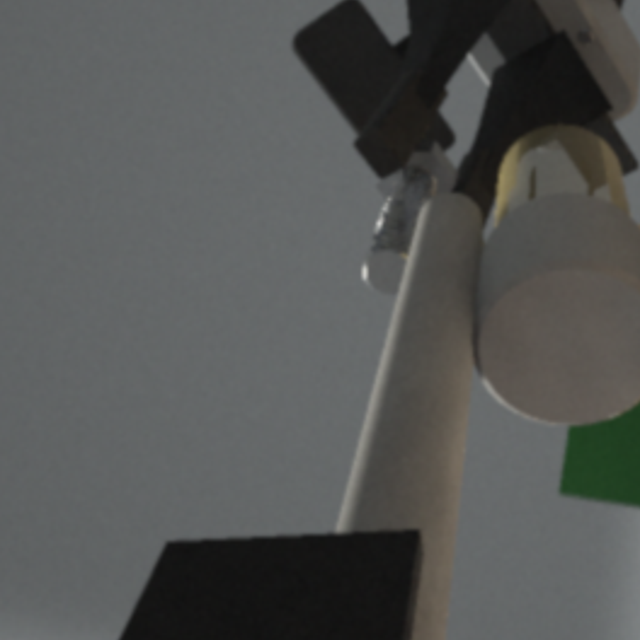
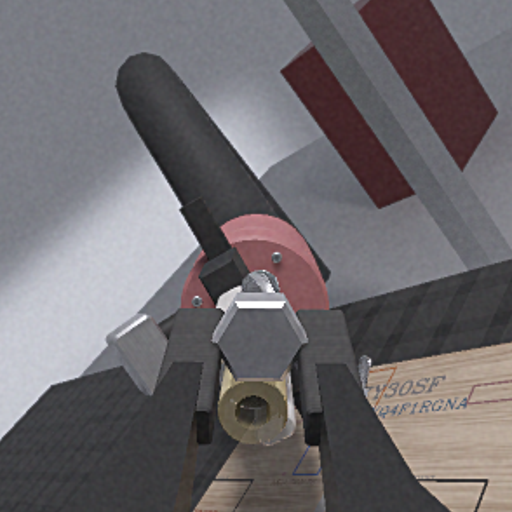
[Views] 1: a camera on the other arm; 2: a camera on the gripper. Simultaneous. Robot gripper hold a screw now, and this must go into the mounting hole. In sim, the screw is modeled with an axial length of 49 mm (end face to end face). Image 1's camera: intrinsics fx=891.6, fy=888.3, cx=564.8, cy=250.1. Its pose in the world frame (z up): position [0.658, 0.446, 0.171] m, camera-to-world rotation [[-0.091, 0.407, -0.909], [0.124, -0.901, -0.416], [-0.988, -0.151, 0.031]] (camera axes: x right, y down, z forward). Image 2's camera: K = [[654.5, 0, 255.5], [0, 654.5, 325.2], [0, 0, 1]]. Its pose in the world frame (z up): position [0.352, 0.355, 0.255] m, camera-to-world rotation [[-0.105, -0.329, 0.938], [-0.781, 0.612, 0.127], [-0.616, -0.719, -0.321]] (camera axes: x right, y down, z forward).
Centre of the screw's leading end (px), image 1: [389, 273]
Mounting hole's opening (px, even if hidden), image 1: [560, 182]
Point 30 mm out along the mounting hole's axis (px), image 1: [556, 121]
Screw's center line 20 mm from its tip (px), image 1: [403, 225]
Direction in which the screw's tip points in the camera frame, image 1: [0.03, 0.46, -0.89]
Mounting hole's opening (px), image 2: [253, 412]
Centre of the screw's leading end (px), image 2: [260, 288]
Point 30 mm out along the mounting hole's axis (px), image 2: [251, 460]
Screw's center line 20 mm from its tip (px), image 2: [260, 306]
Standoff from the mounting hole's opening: 9 mm
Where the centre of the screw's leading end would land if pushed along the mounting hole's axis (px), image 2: [260, 281]
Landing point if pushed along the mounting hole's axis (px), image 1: [381, 297]
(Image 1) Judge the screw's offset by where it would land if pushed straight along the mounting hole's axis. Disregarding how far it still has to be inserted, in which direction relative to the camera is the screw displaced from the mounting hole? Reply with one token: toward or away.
away
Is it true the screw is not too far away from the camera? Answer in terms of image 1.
No
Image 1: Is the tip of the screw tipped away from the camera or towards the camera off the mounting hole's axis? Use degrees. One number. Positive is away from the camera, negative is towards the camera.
0
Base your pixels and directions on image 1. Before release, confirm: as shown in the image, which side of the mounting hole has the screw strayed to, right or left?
Left
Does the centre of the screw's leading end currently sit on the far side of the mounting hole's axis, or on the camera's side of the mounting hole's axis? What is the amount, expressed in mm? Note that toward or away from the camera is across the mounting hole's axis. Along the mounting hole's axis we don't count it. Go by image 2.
38 mm to the camera's side
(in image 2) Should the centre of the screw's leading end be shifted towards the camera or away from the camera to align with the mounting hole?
Away
